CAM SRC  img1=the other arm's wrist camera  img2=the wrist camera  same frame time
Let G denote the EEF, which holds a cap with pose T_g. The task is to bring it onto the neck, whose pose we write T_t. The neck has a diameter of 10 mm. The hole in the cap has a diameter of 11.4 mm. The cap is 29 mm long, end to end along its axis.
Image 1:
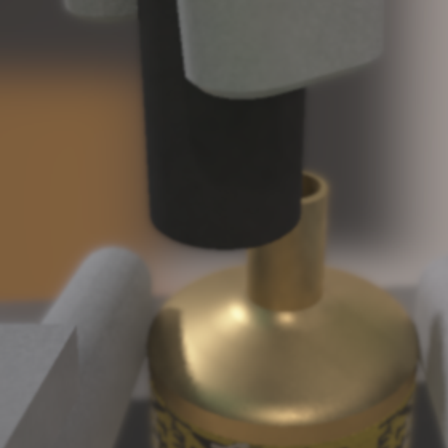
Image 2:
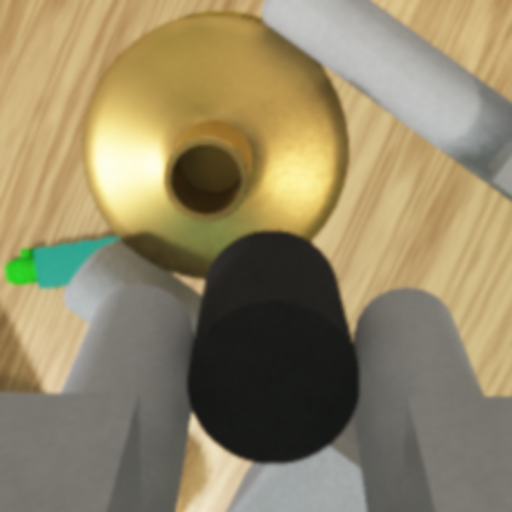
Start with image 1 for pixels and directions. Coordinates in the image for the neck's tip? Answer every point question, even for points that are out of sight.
(287, 185)
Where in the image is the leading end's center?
(225, 214)
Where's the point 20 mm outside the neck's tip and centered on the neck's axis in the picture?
(291, 20)
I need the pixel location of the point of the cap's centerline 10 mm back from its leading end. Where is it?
(225, 124)
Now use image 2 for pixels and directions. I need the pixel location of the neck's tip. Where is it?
(205, 179)
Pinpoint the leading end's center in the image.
(271, 295)
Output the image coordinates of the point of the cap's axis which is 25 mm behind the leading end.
(273, 368)
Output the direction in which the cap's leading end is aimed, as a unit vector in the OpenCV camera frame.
[-0.03, -0.23, 0.97]
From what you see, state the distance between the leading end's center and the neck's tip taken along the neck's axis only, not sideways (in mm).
3 mm
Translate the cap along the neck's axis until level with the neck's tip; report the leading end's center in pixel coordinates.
(271, 288)
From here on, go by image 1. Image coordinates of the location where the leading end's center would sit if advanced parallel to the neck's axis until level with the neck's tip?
(226, 238)
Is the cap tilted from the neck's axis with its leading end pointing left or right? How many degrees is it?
left, 0.4 deg
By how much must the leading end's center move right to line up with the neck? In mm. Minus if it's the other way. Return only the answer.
+7
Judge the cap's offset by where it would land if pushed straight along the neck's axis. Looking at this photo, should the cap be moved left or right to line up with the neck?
It should be moved right.
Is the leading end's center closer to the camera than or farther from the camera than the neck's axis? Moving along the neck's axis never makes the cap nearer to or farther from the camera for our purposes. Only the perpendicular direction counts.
closer
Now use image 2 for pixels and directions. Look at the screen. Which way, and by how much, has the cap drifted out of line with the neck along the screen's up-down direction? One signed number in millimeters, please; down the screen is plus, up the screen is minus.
+13 mm
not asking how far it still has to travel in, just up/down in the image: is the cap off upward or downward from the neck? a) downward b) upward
a
